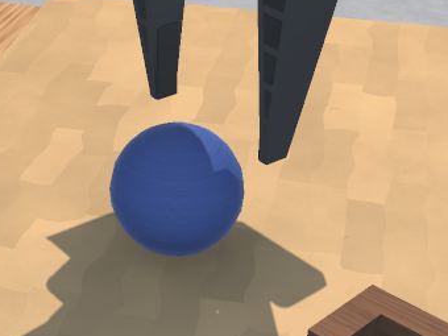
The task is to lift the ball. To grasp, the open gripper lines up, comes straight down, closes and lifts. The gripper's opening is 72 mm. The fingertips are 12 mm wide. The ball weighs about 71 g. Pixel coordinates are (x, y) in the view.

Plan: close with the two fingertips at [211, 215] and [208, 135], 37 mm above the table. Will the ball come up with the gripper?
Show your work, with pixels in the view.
Way in: clear.
The fingers overlap it by 22 mm from their tips.
Width at the pads: 54 mm
Once gripped, the pads press on it about 20° from head-on.
Weight: about 71 g
Center of mass: [176, 189], 15 mm horizontally from the middle of where it's gripped
The pads can hold that.
Answer: Yes
